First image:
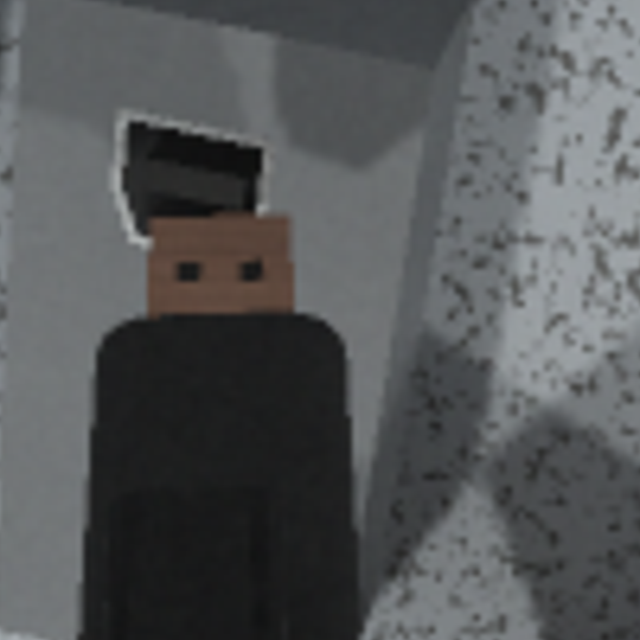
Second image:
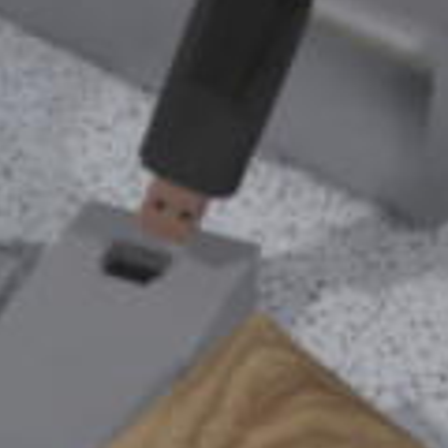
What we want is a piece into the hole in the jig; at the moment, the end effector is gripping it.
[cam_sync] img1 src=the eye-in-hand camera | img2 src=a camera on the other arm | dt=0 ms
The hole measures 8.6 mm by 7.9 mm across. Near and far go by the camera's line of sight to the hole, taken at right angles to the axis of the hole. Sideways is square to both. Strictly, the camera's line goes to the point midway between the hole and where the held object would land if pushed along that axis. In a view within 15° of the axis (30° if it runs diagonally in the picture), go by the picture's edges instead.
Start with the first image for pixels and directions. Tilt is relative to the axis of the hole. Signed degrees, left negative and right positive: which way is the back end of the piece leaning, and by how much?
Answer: +17°
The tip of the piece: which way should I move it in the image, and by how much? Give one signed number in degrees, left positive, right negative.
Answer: -17°
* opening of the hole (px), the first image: (189, 189)
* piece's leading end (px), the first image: (223, 264)
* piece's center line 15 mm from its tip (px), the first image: (223, 429)
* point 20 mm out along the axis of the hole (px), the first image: (84, 350)
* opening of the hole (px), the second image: (134, 263)
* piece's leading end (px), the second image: (168, 221)
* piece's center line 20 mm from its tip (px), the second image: (210, 114)
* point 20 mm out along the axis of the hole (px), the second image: (139, 136)
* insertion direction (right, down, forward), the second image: [0.01, 0.89, 0.46]
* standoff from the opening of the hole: 8.0 mm
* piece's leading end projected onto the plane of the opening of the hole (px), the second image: (165, 271)
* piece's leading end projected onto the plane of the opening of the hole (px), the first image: (259, 203)
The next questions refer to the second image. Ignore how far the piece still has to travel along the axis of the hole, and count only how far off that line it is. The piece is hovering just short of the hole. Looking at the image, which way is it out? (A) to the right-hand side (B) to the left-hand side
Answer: A
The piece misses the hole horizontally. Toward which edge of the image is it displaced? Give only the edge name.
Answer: right
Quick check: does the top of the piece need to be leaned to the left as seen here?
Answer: Yes.
